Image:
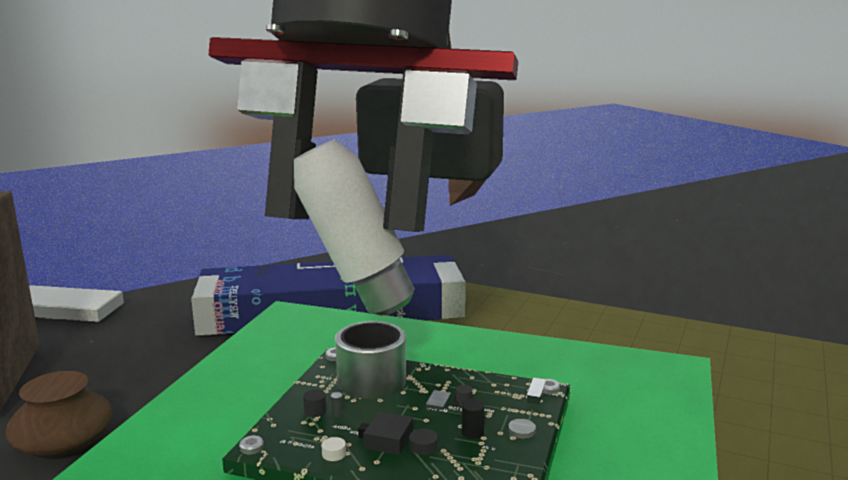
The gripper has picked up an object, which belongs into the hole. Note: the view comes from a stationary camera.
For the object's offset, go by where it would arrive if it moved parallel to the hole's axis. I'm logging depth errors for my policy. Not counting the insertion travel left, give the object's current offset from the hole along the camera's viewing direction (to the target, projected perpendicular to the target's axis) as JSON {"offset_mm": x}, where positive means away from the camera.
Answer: {"offset_mm": 3.5}
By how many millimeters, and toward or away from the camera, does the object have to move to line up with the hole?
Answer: 3.5 mm toward the camera.
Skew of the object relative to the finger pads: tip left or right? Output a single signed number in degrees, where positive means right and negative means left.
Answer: 27
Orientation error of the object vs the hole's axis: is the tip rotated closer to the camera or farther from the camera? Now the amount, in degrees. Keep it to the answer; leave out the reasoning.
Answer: closer, 6°
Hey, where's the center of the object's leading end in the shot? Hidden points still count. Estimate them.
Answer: (394, 306)
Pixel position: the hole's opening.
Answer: (370, 335)
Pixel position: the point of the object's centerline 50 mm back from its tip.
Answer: (316, 153)
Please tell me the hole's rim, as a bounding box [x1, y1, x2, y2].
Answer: [343, 324, 397, 347]
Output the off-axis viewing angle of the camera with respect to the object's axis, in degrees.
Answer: 74°
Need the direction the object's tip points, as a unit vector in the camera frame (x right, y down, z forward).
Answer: [0.43, 0.88, 0.22]
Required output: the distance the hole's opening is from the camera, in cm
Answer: 22.7 cm
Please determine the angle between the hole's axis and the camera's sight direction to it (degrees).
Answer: 64°
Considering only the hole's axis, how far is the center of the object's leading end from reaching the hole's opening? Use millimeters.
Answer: 7.6 mm
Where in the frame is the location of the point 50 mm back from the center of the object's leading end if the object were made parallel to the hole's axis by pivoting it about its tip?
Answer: (391, 138)
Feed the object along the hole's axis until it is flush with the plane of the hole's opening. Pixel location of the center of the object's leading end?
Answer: (394, 329)
